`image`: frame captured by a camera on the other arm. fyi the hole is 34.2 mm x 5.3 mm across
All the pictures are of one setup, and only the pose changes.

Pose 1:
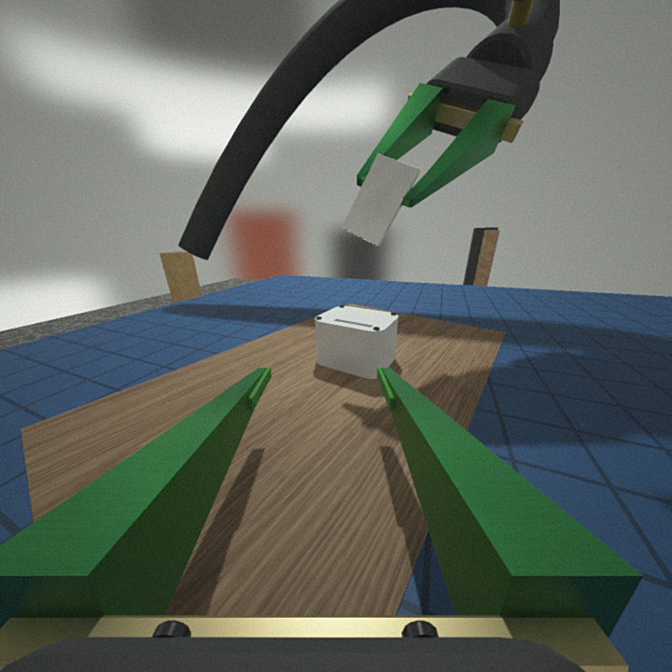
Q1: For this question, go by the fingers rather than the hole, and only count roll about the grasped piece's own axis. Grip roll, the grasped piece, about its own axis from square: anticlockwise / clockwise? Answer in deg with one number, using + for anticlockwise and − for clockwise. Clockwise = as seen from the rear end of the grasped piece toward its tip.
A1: 0
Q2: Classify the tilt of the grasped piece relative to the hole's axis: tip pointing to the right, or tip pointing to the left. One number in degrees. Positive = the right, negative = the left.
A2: -28
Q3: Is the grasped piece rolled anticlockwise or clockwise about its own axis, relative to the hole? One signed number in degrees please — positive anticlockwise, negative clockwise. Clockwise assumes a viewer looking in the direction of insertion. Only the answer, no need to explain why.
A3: 0
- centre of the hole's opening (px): (352, 322)
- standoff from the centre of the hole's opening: 65.2 mm

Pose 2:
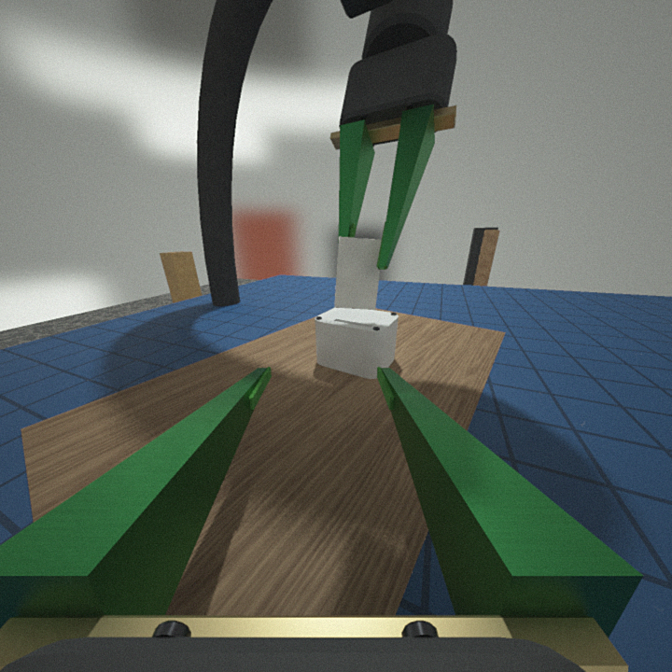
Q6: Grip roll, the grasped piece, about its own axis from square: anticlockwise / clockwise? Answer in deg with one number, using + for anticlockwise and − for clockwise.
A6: 28
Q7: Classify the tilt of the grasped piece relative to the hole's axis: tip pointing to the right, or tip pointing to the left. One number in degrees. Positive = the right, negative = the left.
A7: -4
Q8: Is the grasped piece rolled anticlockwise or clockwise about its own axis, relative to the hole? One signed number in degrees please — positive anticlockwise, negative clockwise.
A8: 32
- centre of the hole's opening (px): (352, 322)
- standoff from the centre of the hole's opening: 11.6 mm

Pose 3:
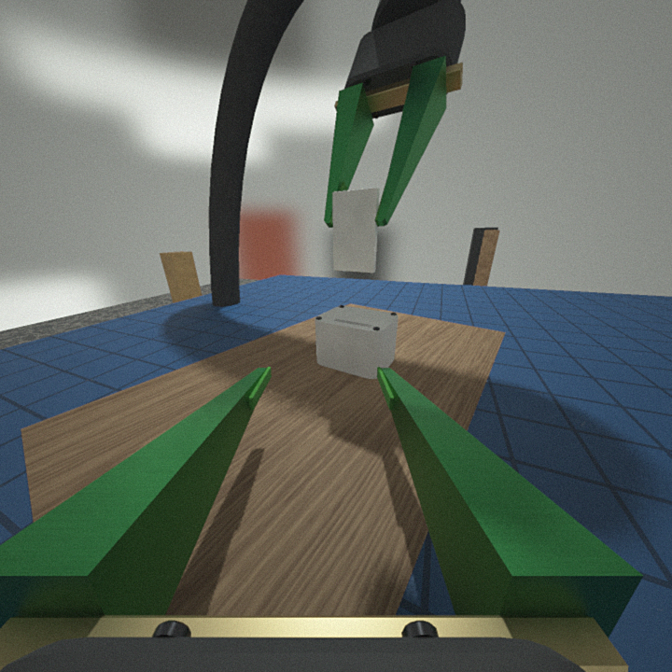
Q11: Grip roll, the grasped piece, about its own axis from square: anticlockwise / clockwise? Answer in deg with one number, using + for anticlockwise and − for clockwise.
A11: 0
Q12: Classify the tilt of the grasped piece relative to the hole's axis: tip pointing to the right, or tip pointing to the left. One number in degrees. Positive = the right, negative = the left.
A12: 0
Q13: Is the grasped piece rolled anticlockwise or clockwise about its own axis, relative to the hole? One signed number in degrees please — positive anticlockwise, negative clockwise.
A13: 0
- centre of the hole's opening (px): (352, 322)
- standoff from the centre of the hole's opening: 41.4 mm

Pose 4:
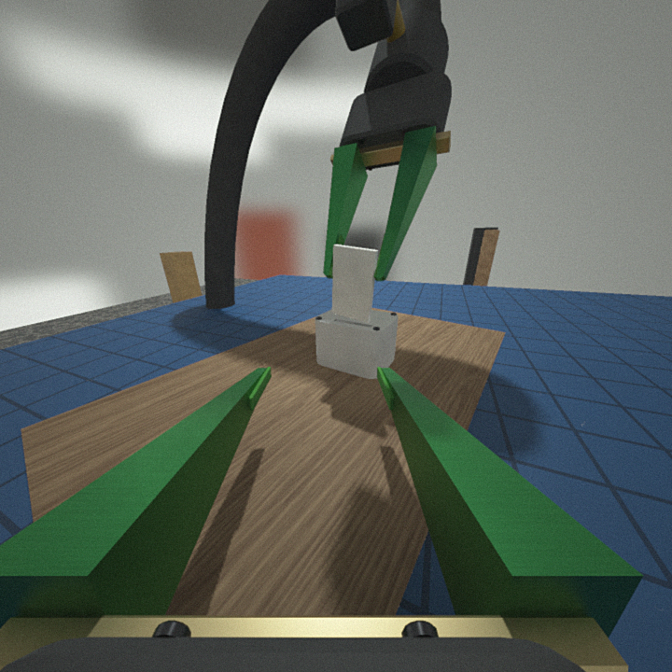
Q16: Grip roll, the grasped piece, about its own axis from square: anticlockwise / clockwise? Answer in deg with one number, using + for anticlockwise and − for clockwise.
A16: -5
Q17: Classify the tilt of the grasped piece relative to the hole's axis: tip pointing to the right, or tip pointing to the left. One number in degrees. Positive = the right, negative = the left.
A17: -3
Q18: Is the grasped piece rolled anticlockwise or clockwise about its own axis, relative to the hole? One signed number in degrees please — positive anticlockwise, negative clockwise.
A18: -3
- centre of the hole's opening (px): (352, 322)
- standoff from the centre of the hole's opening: 6.2 mm

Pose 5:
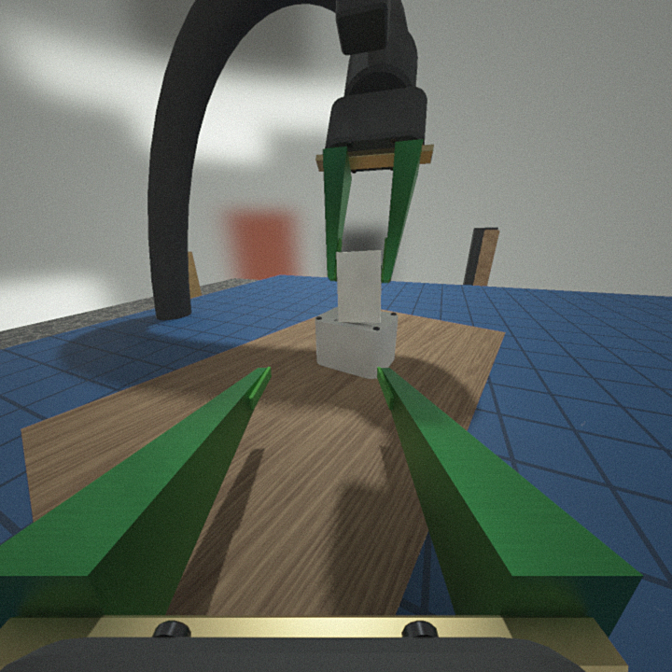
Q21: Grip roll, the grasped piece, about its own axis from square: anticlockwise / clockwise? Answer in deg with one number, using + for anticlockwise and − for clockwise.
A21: -3
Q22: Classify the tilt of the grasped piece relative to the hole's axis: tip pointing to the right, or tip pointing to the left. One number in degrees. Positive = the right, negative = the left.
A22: 2
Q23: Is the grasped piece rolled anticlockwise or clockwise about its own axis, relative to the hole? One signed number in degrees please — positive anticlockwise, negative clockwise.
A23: 14
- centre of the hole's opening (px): (352, 322)
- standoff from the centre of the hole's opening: 3.0 mm

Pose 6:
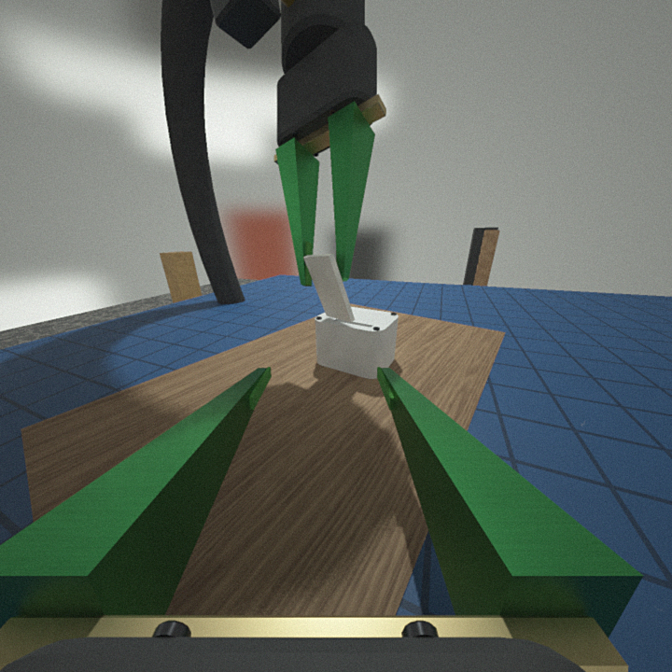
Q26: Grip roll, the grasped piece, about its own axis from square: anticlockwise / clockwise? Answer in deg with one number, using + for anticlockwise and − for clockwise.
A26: -21
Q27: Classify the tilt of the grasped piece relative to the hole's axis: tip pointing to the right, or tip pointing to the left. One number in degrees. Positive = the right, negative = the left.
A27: 18
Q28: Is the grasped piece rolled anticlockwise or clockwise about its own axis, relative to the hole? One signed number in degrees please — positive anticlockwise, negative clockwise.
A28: -21
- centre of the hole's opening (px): (352, 322)
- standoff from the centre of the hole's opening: 3.6 mm

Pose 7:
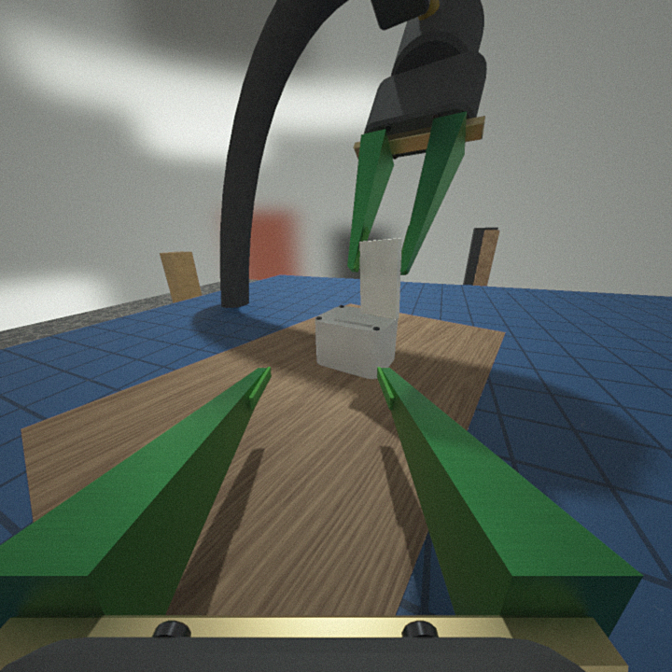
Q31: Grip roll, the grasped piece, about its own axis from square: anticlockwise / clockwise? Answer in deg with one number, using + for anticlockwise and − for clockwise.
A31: -18
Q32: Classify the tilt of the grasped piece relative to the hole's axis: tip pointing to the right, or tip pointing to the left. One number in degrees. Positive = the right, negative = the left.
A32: 3
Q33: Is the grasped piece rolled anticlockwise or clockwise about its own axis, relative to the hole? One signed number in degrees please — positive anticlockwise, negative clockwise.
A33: -18
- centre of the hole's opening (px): (352, 322)
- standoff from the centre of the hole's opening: 10.5 mm

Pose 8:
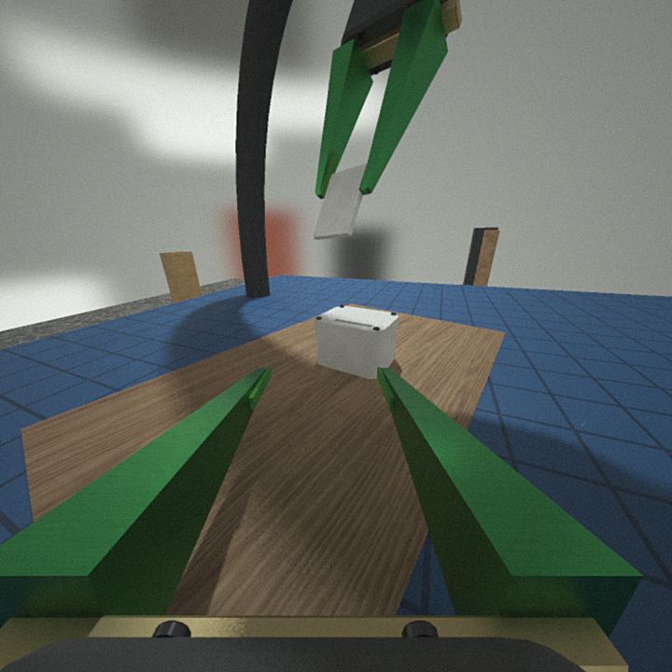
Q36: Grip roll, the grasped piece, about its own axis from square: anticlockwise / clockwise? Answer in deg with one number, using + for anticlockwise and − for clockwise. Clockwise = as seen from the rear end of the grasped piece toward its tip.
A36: -2
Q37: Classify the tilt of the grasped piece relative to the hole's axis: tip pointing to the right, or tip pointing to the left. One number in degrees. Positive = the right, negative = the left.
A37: -16
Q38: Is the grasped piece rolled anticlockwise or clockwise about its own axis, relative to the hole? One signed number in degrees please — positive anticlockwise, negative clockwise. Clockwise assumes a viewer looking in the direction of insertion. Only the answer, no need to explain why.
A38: -10
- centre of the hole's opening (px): (352, 322)
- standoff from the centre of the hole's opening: 65.6 mm
